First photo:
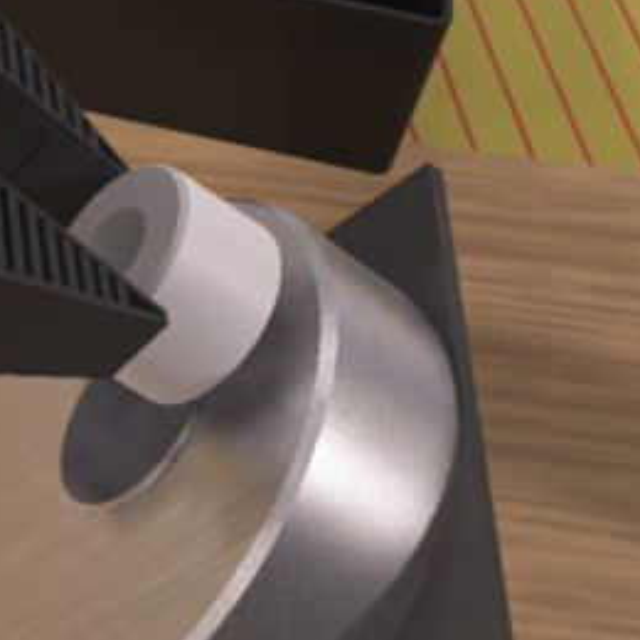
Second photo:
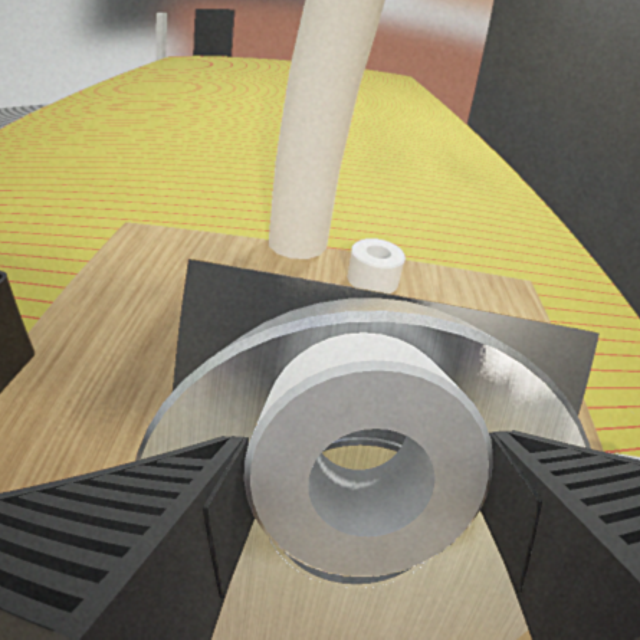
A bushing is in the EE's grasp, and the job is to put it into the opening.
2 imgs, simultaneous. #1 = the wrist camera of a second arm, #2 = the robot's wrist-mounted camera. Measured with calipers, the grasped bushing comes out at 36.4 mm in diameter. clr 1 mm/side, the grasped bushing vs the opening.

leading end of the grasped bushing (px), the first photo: [203, 312]
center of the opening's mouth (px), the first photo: [129, 411]
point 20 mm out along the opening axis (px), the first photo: [47, 359]
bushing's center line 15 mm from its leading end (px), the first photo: [141, 272]
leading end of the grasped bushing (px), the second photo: [360, 427]
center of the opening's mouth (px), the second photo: [358, 522]
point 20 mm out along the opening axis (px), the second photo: [358, 580]
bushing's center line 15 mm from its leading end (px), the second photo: [367, 462]
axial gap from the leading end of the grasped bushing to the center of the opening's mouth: 5.5 mm
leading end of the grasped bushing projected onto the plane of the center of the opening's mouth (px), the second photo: [360, 417]
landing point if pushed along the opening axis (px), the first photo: [226, 327]

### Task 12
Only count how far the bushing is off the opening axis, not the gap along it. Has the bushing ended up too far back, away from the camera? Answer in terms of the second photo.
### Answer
No

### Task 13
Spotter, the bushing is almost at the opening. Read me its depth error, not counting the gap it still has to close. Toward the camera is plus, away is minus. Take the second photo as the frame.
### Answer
+25.3 mm

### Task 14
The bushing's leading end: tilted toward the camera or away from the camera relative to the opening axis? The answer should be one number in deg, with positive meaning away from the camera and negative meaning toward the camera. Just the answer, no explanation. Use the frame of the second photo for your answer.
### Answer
-0.2

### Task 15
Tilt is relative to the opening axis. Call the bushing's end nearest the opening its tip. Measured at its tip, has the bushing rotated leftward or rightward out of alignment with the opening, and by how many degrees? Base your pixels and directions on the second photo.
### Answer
Leftward, 3.0°

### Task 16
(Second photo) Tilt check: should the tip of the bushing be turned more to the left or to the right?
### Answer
right

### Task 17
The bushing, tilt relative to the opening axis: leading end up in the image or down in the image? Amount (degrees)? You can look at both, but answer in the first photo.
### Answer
1.4° up
